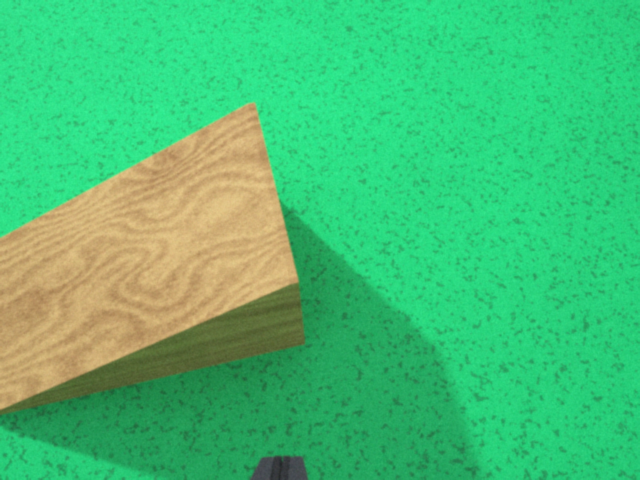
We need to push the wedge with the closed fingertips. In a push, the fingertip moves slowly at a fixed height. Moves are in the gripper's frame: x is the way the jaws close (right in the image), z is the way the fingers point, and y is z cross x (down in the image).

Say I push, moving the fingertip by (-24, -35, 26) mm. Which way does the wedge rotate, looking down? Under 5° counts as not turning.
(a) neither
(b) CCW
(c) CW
a
